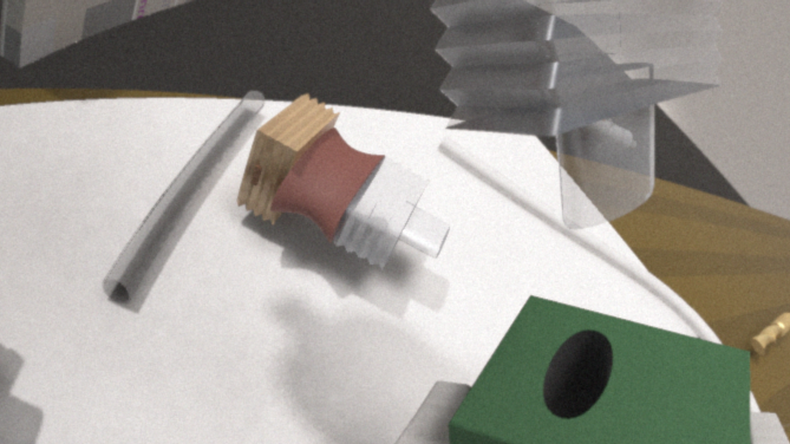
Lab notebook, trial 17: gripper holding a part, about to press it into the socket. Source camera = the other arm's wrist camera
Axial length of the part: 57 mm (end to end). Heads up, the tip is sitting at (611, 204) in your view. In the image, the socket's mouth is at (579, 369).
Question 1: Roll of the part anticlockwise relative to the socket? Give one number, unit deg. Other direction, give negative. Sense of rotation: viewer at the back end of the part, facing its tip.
-21
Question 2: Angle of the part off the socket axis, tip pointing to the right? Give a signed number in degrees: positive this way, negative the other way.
+10
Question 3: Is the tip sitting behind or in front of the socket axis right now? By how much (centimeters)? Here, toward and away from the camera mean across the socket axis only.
behind, 0.17 cm
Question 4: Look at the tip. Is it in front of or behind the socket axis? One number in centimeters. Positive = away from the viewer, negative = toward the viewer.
+0.17
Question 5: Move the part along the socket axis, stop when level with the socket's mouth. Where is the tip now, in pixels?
(583, 361)
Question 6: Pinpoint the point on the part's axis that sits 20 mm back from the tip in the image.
(605, 17)
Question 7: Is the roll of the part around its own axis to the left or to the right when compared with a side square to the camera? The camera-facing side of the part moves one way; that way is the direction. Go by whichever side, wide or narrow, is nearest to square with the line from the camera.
left
